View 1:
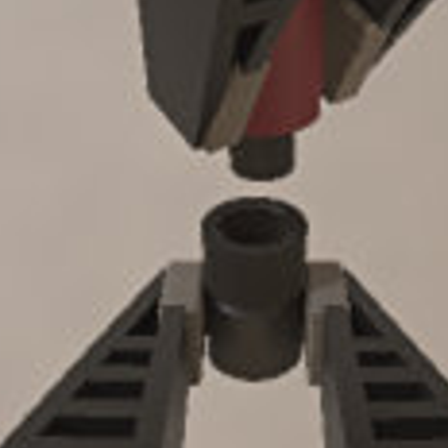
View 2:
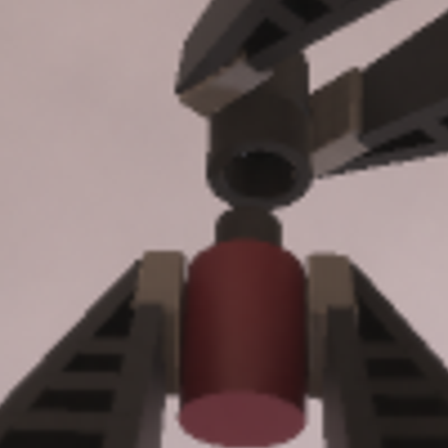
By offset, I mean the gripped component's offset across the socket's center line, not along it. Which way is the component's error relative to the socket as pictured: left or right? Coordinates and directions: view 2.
Left

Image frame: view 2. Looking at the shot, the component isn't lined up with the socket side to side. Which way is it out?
Left

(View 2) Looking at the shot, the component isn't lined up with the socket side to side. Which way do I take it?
Right
